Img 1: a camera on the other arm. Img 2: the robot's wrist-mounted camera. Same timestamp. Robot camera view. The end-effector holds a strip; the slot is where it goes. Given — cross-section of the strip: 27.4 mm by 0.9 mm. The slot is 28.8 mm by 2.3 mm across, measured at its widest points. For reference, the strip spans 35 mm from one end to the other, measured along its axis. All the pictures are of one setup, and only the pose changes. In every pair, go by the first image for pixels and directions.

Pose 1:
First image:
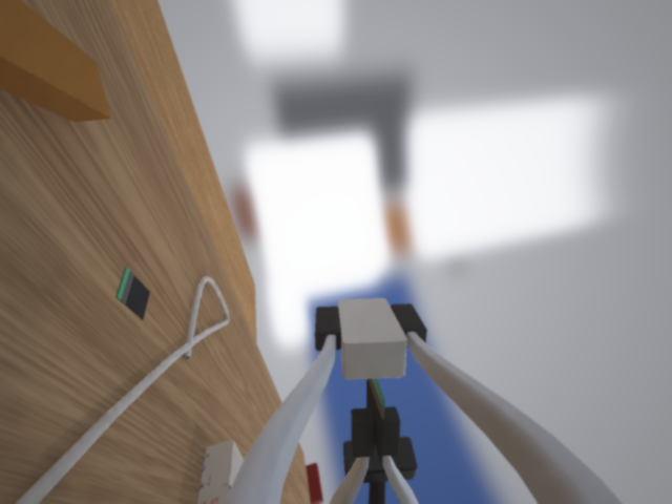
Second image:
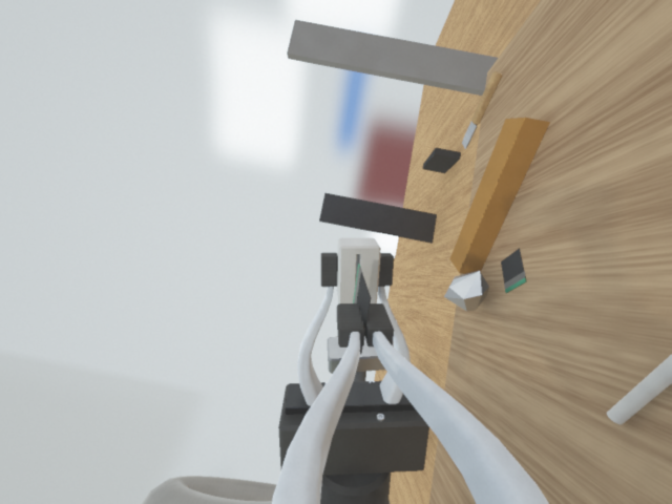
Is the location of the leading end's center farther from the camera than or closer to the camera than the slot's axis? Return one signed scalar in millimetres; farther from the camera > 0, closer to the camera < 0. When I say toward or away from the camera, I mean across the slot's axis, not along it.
0.7
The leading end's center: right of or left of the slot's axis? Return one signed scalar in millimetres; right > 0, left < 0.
2.6
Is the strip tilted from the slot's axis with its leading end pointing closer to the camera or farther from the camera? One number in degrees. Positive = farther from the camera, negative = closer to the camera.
0
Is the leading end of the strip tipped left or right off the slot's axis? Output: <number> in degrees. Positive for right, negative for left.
0
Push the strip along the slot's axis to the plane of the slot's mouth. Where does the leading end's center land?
(375, 349)
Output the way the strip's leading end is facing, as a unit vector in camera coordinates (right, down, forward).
[-0.02, -0.97, -0.24]

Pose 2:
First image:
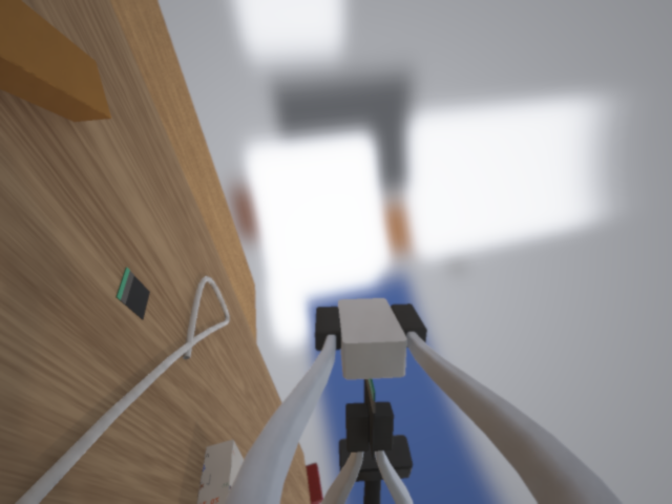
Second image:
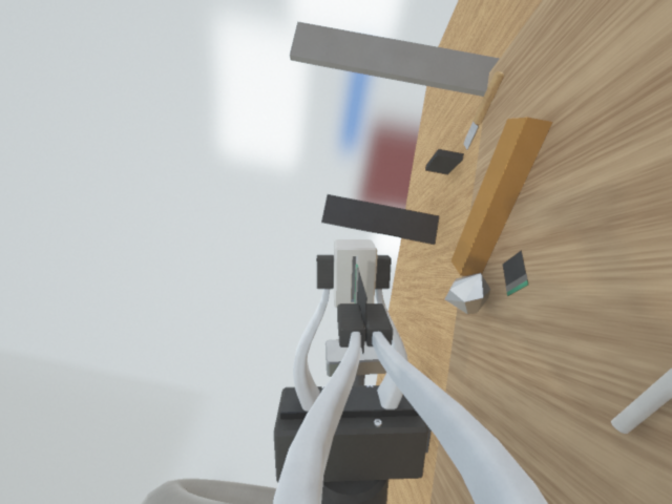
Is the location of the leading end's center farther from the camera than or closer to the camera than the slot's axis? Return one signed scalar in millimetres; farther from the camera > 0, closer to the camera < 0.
0.0
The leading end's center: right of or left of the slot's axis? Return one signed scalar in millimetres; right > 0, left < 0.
0.0
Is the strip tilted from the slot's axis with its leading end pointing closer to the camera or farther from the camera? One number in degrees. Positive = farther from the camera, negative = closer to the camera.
0
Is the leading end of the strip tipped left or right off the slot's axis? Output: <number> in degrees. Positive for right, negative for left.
0
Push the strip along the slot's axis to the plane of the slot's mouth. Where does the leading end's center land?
(369, 350)
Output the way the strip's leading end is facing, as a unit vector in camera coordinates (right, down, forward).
[-0.02, -0.97, -0.24]

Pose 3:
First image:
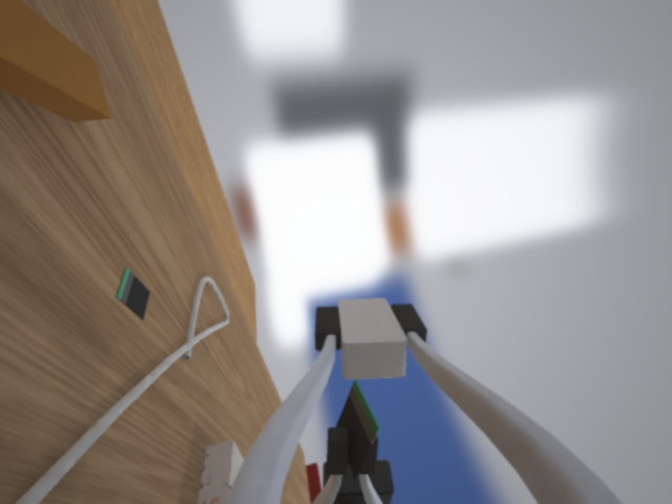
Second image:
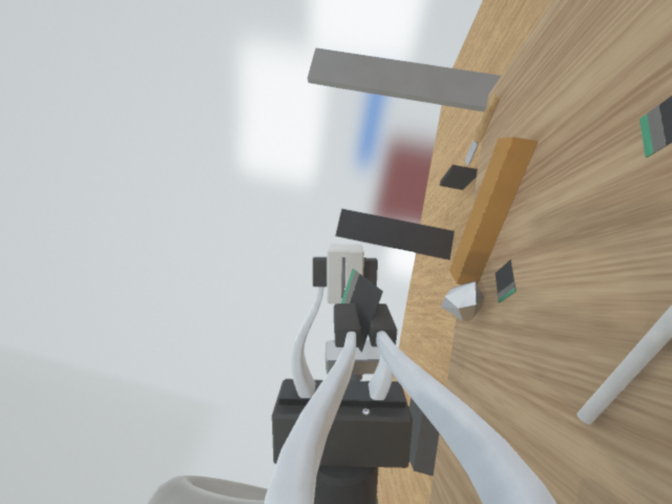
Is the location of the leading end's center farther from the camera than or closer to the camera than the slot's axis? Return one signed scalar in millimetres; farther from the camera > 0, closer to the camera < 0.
4.7
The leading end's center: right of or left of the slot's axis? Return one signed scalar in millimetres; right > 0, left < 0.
-1.1
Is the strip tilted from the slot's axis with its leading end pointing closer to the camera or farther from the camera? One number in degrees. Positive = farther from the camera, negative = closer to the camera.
-2
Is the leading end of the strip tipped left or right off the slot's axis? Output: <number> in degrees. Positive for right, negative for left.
18
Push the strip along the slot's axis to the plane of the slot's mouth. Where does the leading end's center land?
(366, 343)
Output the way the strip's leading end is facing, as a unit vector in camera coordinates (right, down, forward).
[0.29, -0.91, -0.30]
